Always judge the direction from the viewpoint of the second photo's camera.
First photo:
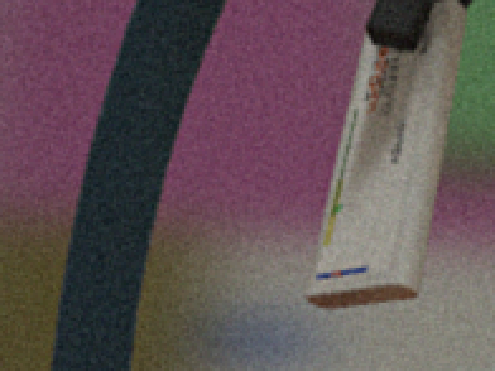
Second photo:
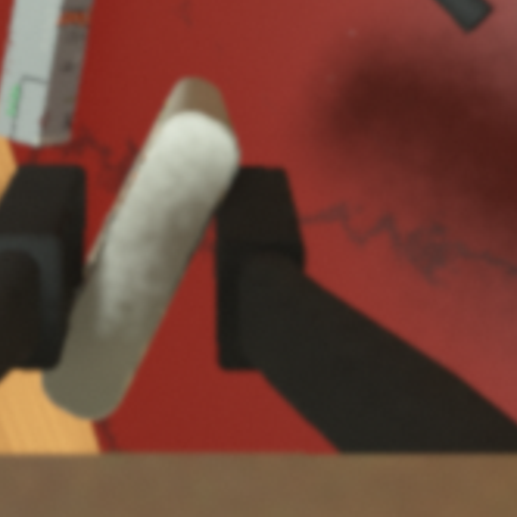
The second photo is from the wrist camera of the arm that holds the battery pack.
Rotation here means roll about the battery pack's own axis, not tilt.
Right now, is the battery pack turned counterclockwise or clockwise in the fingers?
Clockwise

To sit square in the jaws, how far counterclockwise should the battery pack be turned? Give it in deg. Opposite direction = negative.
27
